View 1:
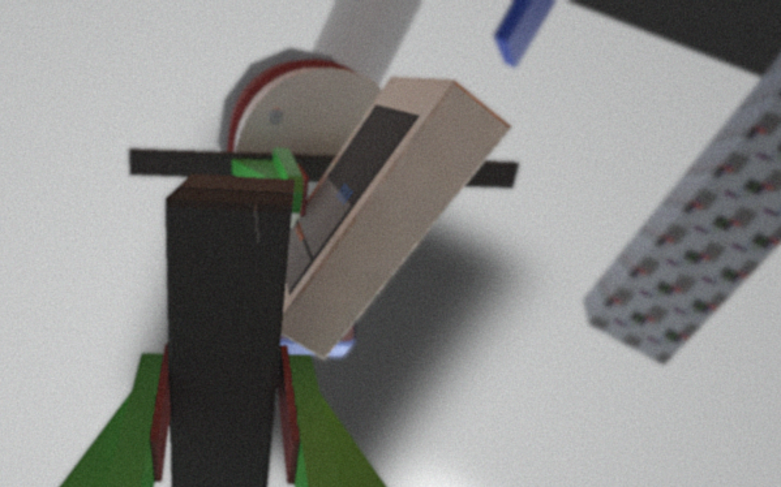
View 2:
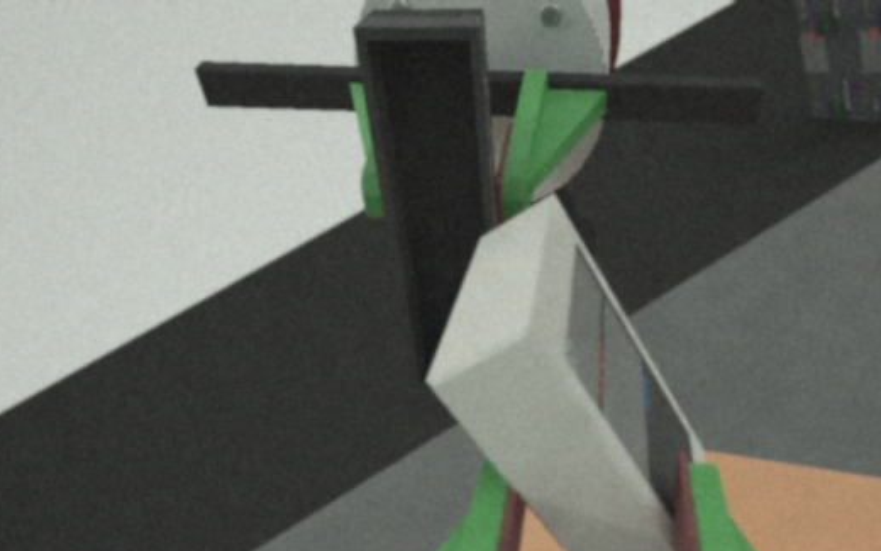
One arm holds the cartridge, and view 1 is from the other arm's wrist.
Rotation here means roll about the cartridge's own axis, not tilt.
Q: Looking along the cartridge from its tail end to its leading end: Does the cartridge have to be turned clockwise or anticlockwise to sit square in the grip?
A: Clockwise
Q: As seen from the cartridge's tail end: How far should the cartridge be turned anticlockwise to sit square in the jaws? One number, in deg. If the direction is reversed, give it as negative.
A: -30.5
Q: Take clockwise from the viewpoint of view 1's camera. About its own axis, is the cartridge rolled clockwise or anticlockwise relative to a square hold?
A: Clockwise
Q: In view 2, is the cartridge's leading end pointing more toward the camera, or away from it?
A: Away
